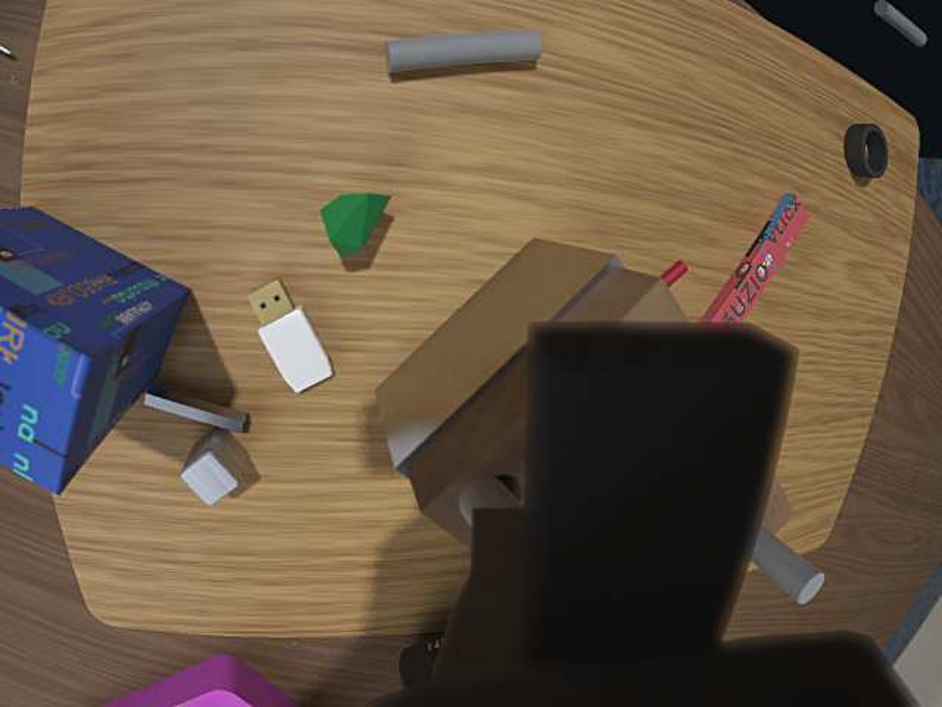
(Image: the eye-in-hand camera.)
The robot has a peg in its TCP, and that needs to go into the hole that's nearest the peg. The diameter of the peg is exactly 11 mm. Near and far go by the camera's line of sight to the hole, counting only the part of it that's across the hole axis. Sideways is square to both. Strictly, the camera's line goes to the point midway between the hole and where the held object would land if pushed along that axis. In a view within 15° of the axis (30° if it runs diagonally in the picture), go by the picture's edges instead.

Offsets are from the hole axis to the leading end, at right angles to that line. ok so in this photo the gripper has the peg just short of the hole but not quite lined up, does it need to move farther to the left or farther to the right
farther to the right
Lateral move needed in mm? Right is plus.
3.6 mm
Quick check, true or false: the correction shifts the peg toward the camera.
False
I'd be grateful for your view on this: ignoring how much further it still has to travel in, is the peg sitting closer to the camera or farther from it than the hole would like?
closer
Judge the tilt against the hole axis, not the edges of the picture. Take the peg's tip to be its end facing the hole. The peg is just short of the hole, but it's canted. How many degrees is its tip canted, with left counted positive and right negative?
+4.9°
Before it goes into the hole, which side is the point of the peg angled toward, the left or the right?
It's angled toward the left.
